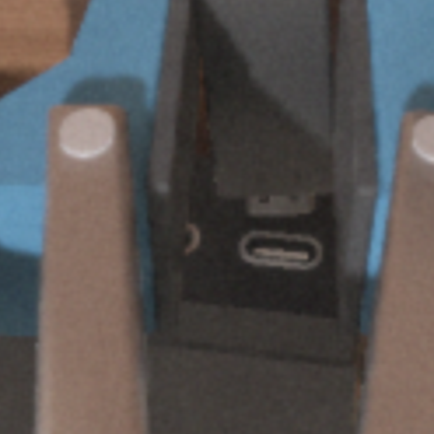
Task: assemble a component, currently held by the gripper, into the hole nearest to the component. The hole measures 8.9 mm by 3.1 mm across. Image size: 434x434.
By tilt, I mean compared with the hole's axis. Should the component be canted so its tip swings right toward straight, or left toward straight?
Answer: Left

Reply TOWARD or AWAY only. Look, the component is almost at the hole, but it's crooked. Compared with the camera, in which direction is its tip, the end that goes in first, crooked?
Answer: TOWARD

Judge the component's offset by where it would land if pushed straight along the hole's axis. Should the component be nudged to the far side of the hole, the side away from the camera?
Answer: No

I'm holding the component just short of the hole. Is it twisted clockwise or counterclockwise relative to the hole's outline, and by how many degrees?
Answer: Counterclockwise, 8 degrees.
